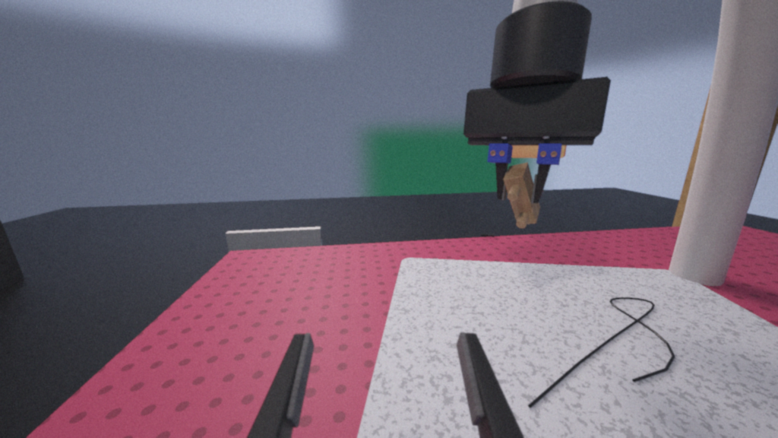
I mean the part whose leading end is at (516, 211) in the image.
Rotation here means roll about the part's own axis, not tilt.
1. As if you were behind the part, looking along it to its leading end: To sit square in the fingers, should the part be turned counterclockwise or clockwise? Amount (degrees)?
Counterclockwise, 16°

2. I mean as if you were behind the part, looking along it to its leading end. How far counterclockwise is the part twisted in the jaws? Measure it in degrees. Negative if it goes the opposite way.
-16

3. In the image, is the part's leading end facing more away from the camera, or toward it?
Toward
